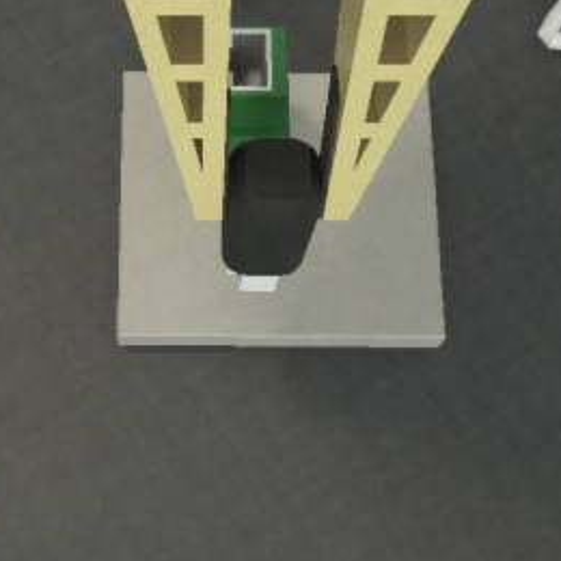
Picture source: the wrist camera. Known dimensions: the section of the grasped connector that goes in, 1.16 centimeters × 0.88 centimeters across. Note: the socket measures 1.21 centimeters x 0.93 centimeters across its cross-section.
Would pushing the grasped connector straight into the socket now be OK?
No. Move the grasped connector 8.3 mm to the left and 42.7 mm away from the viewer. Then guide it straight in.
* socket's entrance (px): (249, 59)
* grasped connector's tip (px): (256, 262)
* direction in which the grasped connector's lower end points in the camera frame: [-0.01, 0.31, 0.95]
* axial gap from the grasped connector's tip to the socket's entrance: 1.1 mm
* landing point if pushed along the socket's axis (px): (255, 263)
